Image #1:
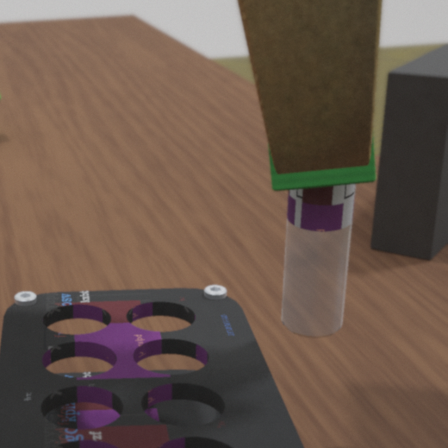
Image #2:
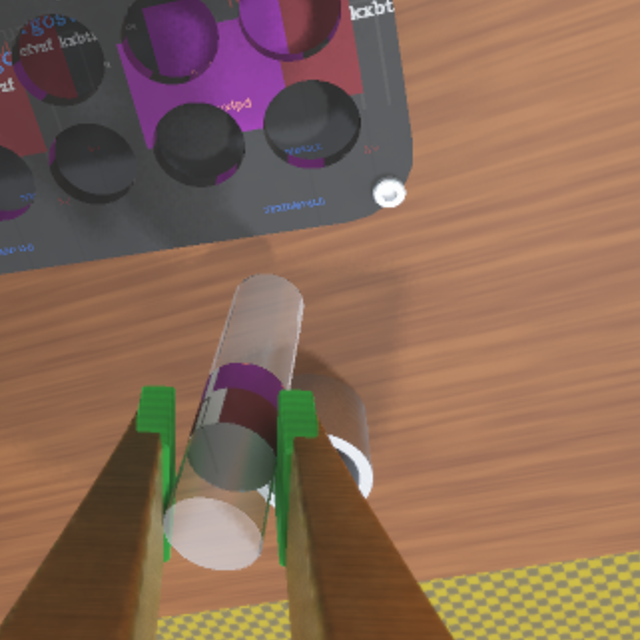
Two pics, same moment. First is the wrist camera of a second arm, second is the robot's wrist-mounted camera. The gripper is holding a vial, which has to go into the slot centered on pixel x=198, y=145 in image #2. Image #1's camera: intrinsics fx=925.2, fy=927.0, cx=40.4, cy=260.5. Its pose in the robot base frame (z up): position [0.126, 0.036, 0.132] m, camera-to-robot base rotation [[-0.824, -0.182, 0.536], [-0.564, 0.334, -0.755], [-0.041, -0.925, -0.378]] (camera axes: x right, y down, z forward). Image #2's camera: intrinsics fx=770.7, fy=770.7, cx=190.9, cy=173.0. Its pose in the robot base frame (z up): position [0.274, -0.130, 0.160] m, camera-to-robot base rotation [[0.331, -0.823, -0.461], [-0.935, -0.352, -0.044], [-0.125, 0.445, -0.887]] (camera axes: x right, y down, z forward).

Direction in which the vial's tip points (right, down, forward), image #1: [0.07, 0.88, 0.47]
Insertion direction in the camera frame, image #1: [0.04, 0.92, 0.38]

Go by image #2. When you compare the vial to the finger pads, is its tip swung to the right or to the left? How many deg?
10.5° right
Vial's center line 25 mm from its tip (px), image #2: (248, 384)
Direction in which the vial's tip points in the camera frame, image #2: [0.23, -0.43, 0.87]
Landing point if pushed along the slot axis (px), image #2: (269, 289)
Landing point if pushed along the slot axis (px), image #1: (310, 338)
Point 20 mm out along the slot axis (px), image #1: (171, 276)
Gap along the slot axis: 3.8 mm
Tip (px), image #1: (311, 323)
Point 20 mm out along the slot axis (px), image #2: (184, 196)
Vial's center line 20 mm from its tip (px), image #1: (316, 248)

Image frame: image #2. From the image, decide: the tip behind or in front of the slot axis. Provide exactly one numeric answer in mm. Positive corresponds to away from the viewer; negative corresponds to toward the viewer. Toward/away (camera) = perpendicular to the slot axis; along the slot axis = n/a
+29.6

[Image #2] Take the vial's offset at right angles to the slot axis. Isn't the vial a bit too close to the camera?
No

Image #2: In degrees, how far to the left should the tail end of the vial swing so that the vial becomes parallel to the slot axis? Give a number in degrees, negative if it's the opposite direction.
-6.0
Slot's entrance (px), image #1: (170, 355)
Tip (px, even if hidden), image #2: (269, 300)

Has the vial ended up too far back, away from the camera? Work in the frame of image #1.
Yes
